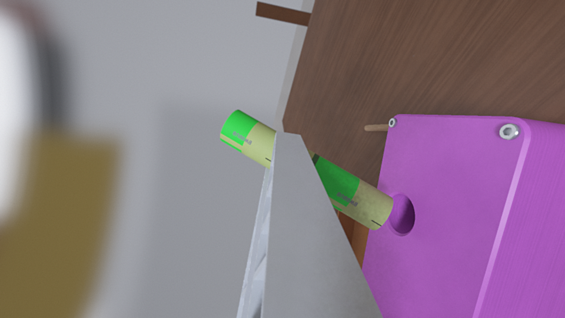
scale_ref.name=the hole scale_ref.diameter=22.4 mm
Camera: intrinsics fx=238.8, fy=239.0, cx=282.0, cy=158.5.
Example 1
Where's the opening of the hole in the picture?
(398, 213)
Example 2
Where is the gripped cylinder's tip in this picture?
(381, 213)
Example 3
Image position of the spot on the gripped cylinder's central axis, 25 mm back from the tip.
(342, 190)
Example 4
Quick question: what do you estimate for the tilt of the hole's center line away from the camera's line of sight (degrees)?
50.8
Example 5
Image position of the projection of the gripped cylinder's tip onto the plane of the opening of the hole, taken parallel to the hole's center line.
(398, 213)
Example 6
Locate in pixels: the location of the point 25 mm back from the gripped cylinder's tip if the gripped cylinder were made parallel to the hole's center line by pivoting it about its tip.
(340, 212)
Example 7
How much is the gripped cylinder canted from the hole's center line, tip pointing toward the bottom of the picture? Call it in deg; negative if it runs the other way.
+29.4
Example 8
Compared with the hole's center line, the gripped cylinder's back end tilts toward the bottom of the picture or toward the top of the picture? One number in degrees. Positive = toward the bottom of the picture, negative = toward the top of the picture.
-29.4
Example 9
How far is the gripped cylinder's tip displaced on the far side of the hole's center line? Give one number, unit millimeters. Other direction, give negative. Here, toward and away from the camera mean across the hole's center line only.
0.0
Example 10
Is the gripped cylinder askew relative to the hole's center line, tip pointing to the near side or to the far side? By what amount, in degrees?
12.1° to the near side
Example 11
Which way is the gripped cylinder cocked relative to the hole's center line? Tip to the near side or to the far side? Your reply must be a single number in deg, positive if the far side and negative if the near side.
-12.1
